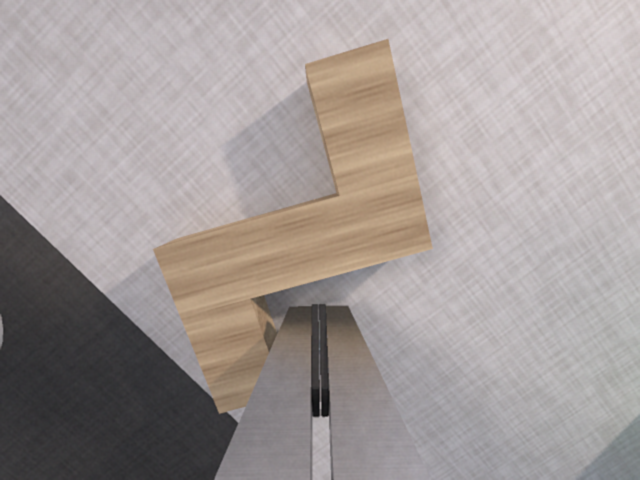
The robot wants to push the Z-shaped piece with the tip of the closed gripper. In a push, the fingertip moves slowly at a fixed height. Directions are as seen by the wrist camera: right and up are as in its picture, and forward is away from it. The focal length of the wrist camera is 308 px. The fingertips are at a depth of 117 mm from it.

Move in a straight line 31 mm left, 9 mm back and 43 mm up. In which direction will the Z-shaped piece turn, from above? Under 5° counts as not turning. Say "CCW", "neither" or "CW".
CW
